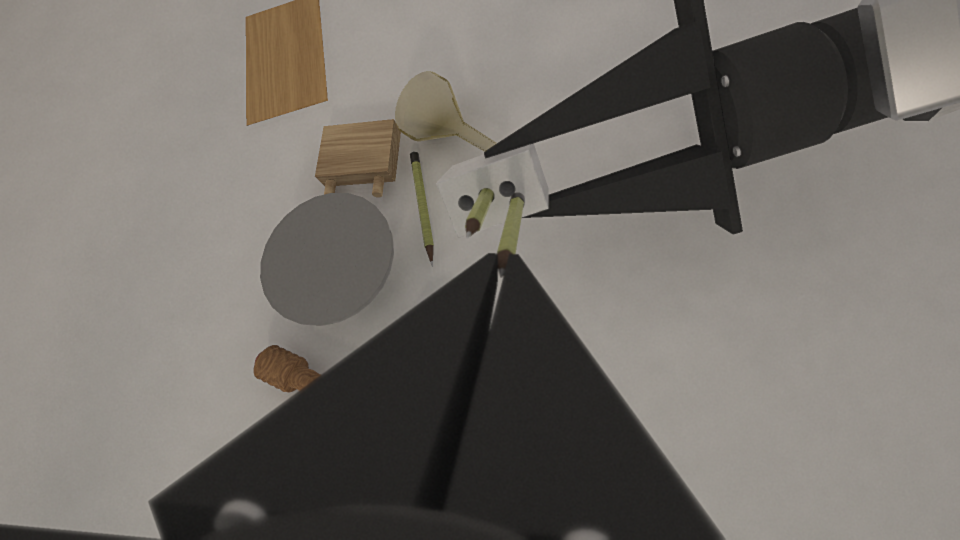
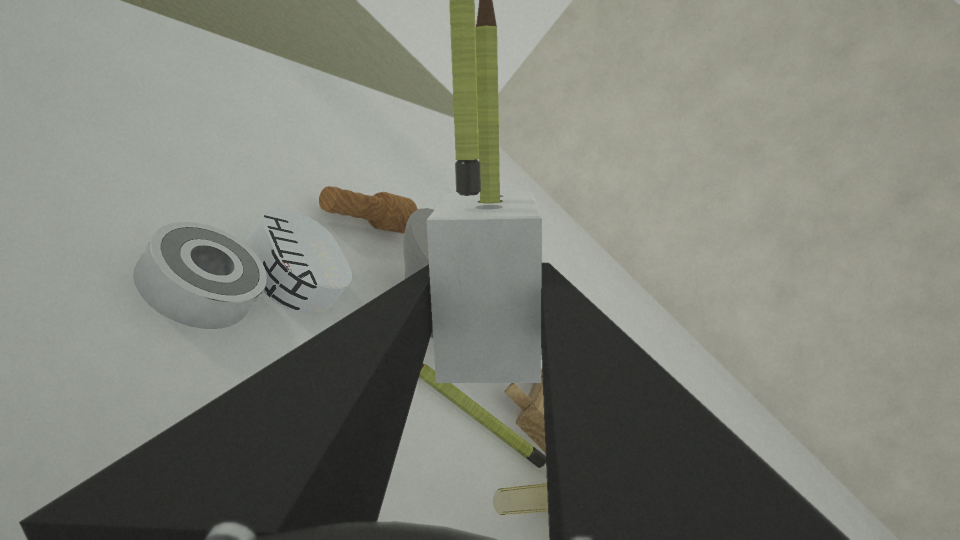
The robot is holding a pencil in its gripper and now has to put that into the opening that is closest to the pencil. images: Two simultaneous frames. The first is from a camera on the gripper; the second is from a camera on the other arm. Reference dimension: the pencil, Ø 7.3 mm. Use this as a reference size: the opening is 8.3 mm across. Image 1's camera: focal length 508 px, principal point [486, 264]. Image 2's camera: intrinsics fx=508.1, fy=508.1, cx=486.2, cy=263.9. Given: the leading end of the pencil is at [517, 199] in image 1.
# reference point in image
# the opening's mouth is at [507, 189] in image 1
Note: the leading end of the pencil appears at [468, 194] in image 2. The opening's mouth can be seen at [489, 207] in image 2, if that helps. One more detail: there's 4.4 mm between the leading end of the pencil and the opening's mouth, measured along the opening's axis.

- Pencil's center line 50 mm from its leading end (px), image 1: [511, 229]
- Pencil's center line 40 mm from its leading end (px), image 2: [463, 44]
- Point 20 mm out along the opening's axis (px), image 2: [487, 138]
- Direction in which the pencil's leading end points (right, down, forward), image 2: [0.02, 0.96, 0.27]
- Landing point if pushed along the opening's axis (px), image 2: [469, 209]
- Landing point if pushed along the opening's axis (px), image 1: [518, 197]
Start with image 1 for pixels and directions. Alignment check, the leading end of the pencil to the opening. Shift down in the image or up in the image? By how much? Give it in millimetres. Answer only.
Up, 4.0 mm
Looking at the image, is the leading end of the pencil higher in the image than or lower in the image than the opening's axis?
Lower
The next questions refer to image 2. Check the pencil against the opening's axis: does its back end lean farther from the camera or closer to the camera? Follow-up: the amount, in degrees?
0°
